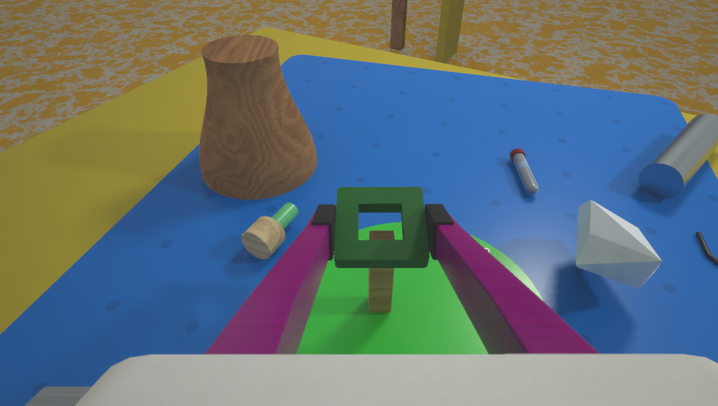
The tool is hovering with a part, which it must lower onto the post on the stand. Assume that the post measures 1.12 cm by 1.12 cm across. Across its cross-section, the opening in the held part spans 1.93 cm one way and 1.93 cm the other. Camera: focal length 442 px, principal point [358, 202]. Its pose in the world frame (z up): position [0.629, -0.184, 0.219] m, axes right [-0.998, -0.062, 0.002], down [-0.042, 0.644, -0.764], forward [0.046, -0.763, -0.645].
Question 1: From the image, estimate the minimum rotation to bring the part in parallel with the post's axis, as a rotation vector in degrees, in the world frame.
[12, 0, 0]

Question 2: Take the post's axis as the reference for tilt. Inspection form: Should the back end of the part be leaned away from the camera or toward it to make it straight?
The back end should be leaned 12° away from the camera.

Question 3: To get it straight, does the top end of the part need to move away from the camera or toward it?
Away

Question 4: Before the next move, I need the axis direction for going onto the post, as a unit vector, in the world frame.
[0.00, 0.00, -1.00]

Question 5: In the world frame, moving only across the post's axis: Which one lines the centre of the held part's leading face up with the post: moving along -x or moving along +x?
-x

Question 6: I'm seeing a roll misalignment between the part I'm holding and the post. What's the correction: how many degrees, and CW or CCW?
2° CCW

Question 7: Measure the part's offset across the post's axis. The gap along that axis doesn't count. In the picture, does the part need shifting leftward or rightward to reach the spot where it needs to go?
It needs shifting rightward.

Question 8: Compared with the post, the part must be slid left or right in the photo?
Right
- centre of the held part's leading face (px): [380, 230]
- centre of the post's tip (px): [382, 236]
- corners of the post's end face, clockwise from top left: [373, 230], [390, 230], [392, 242], [374, 243]
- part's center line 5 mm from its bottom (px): [380, 223]
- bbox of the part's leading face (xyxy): [334, 195, 428, 268]
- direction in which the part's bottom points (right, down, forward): [0.01, 0.62, 0.79]
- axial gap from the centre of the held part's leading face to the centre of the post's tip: 0.4 cm
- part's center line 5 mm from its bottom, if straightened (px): [380, 221]
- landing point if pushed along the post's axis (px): [379, 236]
